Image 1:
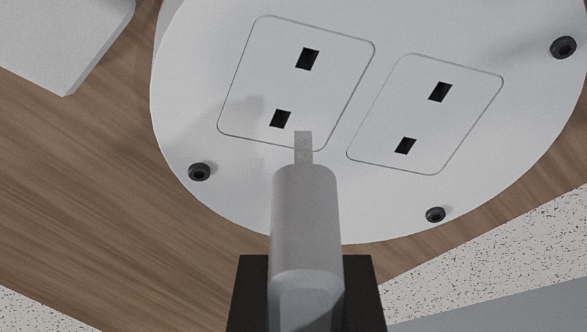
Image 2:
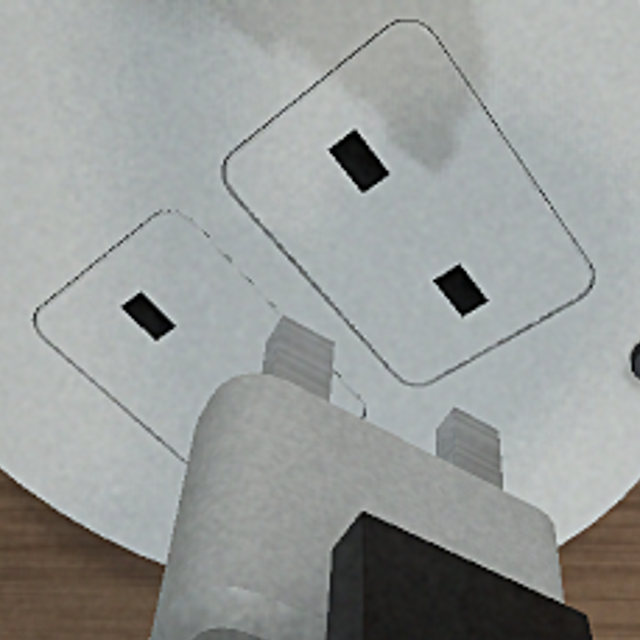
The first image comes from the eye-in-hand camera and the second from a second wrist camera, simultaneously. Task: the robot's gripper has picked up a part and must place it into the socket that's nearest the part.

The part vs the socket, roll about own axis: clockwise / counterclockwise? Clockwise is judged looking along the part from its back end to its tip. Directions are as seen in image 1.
counterclockwise
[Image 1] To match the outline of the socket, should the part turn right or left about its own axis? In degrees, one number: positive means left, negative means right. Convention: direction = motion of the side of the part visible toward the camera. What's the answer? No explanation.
-20
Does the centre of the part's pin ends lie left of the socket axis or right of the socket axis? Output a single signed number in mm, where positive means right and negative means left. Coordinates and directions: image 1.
-1
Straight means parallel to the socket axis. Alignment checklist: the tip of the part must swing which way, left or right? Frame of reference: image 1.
left
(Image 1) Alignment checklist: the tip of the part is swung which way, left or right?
right
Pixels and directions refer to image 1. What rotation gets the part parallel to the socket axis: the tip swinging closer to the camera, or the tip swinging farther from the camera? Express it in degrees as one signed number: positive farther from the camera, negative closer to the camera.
-5
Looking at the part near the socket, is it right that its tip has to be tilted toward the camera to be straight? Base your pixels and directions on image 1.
Yes
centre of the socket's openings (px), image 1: (293, 90)
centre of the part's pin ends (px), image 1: (302, 175)
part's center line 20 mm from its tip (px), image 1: (303, 236)
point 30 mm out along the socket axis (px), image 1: (304, 166)
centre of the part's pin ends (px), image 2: (387, 385)
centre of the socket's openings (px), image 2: (412, 229)
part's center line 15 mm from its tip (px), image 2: (384, 470)
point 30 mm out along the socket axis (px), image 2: (383, 368)
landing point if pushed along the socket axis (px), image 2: (419, 227)
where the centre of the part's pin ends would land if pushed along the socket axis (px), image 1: (290, 88)
